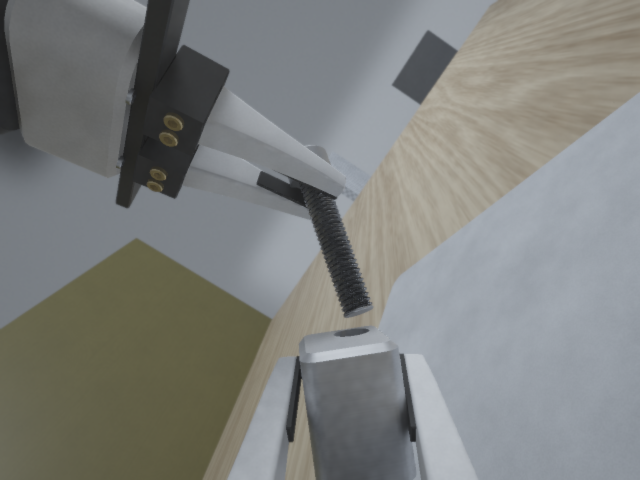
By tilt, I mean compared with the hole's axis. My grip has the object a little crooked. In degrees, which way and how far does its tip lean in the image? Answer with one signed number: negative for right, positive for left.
-11°
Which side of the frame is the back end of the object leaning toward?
Left
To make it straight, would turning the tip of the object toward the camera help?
No
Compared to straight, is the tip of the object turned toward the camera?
Yes
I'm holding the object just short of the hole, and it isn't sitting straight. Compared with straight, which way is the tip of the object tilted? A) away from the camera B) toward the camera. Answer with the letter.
B
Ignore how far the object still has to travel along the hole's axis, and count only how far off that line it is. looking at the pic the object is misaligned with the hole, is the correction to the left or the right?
to the left
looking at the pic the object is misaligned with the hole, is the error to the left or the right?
to the right
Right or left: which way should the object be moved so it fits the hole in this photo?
left
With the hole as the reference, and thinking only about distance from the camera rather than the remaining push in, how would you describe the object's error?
Further from the camera than the target
